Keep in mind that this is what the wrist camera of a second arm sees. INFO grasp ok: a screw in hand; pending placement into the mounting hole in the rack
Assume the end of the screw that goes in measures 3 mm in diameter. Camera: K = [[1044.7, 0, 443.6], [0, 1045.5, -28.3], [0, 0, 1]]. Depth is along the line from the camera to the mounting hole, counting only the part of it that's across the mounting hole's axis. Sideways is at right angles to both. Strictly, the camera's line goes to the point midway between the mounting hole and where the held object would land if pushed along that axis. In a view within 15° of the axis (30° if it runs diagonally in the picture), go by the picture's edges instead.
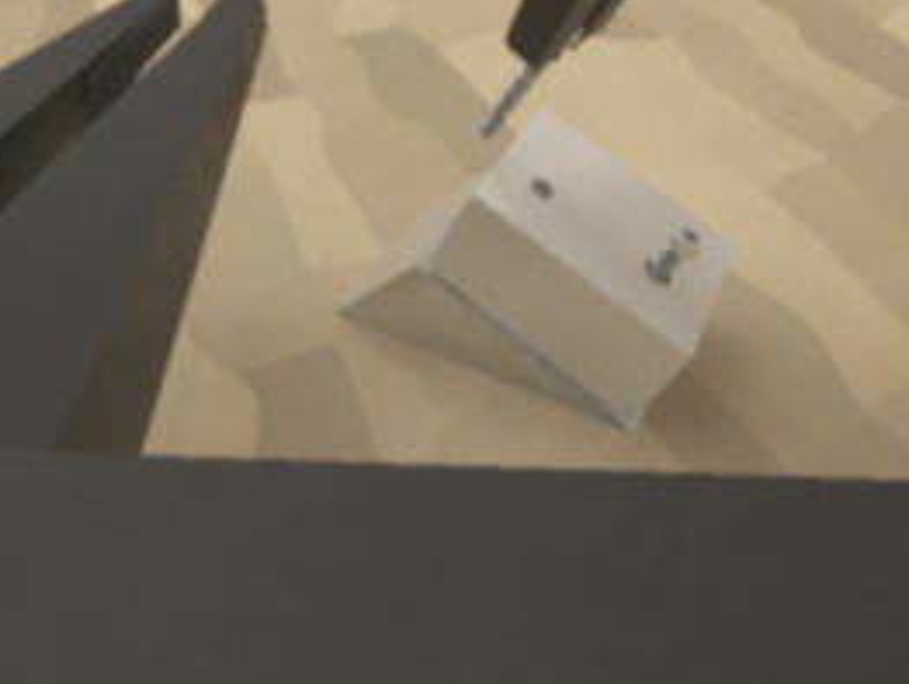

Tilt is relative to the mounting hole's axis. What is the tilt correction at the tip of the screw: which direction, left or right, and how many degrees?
Right, 5°
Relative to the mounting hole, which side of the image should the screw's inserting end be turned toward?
Right
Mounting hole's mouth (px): x=543, y=187
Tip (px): x=483, y=133
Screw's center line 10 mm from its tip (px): x=516, y=90
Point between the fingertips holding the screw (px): x=550, y=43
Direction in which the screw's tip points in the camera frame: [-0.47, 0.71, 0.53]
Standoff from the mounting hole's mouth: 2.6 mm
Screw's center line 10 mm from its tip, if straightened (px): x=511, y=88
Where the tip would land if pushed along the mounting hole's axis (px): x=476, y=144
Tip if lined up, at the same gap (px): x=551, y=176
